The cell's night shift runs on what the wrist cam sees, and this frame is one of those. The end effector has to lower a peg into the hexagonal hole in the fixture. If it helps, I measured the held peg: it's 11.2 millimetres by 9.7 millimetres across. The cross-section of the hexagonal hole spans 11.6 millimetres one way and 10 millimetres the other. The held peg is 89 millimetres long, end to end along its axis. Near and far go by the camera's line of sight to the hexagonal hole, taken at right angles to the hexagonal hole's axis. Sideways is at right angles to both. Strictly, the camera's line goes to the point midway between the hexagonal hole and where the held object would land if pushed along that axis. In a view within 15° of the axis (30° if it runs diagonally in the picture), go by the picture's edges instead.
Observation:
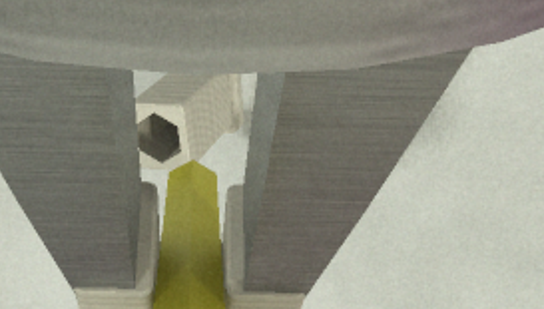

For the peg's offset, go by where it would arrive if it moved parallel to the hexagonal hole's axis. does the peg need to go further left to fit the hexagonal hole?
yes

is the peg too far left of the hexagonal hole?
no

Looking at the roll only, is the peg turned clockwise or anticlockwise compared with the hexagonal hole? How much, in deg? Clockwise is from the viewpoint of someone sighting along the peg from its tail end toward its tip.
Clockwise, 7.2 degrees

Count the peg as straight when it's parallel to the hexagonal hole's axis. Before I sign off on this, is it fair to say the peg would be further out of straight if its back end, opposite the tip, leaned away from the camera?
No

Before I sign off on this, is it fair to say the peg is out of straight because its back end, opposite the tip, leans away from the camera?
No

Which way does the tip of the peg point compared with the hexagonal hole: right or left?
Left
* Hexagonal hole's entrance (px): [158, 138]
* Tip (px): [192, 185]
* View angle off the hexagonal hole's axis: 34.2 degrees
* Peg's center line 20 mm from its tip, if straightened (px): [151, 232]
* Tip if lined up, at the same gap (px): [141, 153]
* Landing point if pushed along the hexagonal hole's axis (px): [207, 169]
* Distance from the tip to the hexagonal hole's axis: 12.4 mm
